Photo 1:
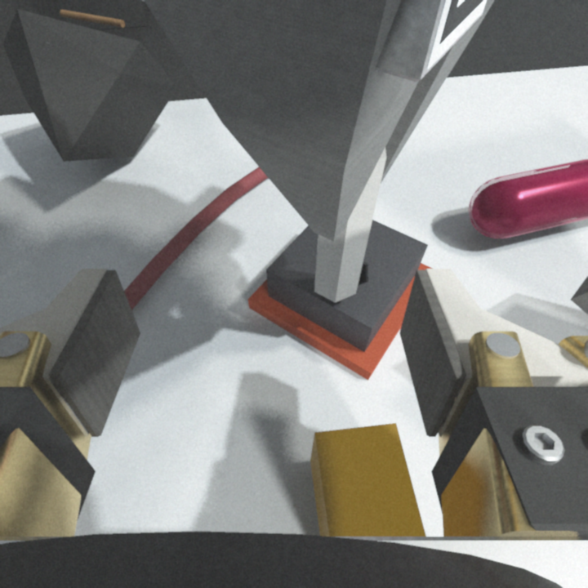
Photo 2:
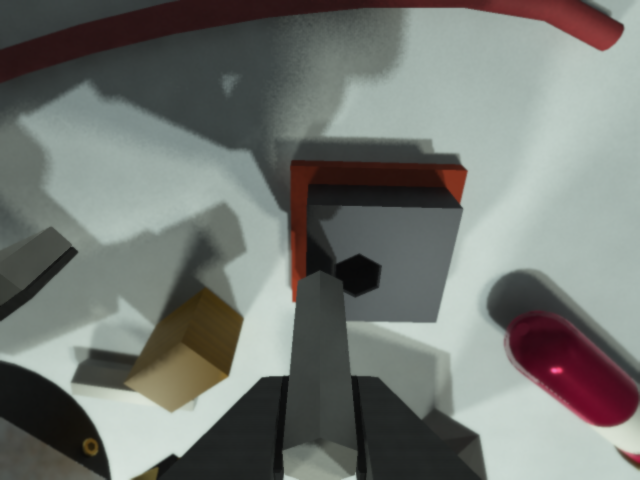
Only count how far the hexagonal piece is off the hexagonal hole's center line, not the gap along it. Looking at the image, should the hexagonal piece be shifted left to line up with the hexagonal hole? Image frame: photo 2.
No
